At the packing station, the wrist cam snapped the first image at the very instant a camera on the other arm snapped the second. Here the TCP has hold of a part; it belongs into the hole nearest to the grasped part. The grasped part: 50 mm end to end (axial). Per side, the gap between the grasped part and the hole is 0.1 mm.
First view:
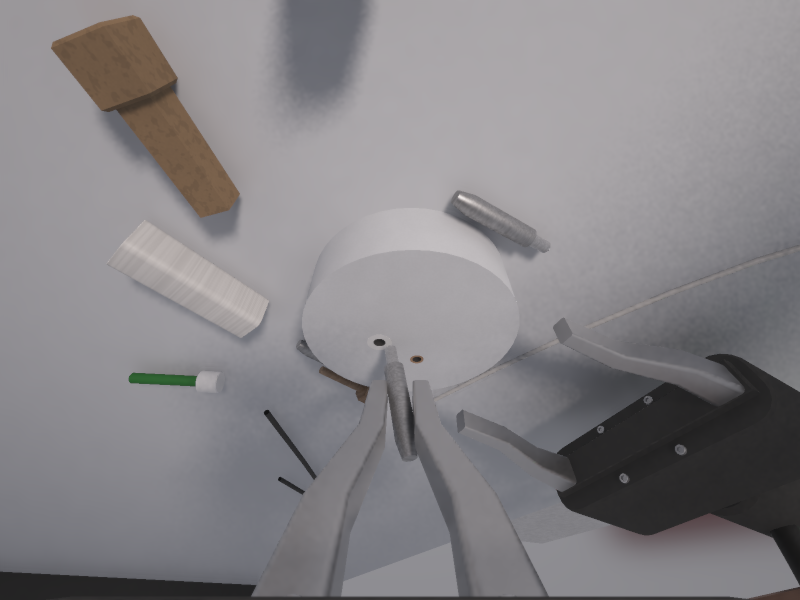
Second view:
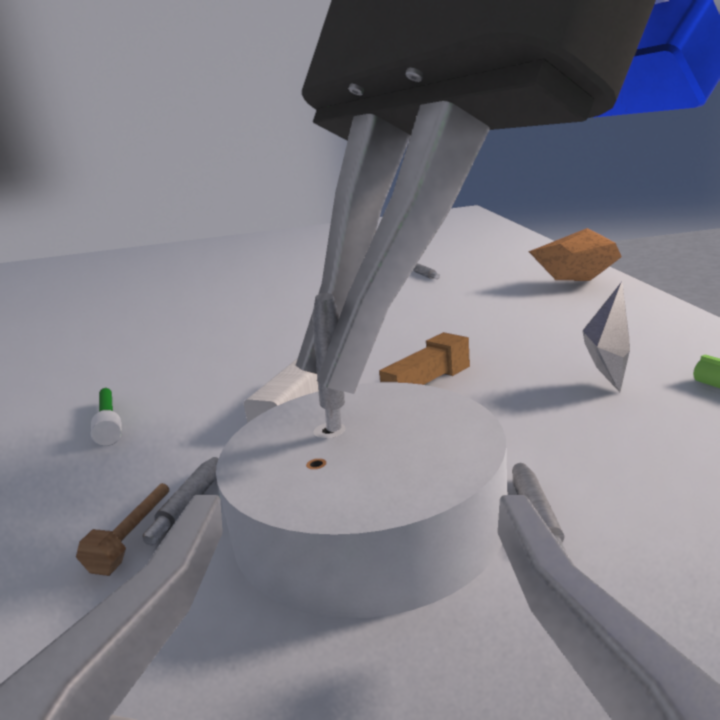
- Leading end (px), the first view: [390, 347]
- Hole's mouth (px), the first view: [379, 342]
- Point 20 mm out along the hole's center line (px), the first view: [377, 379]
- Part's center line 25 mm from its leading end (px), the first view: [398, 395]
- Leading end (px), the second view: [334, 428]
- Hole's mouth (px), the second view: [329, 430]
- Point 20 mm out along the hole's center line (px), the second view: [322, 379]
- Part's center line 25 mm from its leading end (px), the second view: [329, 367]
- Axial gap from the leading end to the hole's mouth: 2.9 mm
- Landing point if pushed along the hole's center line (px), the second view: [335, 435]
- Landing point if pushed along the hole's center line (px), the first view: [390, 342]
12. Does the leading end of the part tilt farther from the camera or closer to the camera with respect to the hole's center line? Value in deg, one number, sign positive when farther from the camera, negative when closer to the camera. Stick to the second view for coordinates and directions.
8.7
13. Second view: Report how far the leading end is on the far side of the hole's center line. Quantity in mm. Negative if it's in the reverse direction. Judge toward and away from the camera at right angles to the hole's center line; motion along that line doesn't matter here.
-4.8
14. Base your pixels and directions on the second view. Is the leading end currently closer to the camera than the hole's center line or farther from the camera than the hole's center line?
Closer
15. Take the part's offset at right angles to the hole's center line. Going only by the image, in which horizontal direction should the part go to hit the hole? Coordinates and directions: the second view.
Leftward
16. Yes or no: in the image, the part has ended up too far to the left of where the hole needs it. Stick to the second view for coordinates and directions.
No
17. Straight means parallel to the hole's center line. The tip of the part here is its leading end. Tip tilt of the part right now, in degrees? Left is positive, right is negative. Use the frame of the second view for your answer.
+3.2°
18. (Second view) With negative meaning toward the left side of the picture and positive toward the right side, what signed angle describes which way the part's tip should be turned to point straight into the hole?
+3.2°
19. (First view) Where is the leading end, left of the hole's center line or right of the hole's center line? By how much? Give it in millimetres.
5.1 mm right
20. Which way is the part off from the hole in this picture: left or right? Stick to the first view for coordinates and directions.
right
